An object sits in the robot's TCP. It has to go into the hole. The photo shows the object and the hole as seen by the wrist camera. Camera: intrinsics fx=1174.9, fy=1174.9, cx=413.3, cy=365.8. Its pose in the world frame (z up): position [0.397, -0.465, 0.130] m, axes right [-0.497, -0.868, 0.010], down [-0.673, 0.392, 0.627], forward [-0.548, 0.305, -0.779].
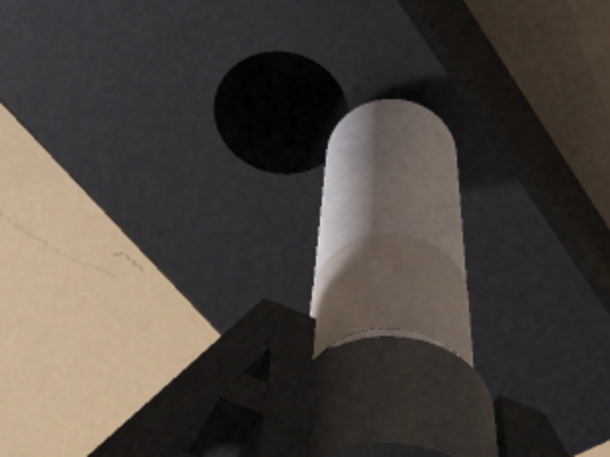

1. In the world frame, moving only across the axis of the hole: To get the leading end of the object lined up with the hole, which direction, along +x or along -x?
+x
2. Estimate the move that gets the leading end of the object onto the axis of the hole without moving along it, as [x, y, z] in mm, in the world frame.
[8.2, 7.8, 0.0]
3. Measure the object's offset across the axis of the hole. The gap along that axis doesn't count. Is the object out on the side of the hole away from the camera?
Yes
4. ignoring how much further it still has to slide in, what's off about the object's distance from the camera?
it's too far
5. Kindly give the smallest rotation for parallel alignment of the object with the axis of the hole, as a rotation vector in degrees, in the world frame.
[0, 0, 0]
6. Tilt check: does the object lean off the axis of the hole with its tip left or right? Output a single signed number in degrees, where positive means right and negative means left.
0
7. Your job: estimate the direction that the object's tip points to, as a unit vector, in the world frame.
[0.00, 0.00, -1.00]
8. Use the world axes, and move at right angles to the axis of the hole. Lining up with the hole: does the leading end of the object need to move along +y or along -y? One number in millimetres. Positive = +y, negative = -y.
7.8
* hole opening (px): [281, 114]
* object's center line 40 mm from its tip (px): [388, 421]
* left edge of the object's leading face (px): [333, 147]
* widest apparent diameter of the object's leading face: 116 px
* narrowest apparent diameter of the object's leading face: 103 px
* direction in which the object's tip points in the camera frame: [-0.01, -0.63, 0.78]
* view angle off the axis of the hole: 27°
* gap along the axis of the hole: 2.0 mm
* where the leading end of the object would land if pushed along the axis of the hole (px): [391, 144]
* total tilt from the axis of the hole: 0°
